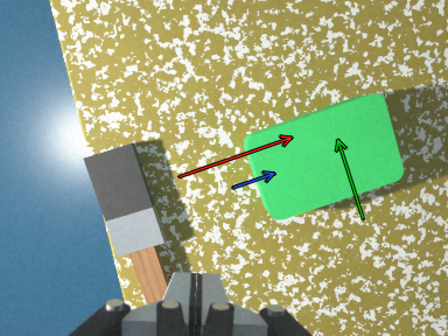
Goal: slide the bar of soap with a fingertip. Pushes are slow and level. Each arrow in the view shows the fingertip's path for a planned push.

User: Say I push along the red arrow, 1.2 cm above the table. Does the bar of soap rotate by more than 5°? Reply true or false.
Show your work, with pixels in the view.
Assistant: The push goes from (179, 176) to (291, 137).
In the view, it goes mostly right.
The center of mass is at (320, 156).
The push's line passes above the center of mass.
Pushing right, above the center of mass, turns it clockwise.
Answer: true
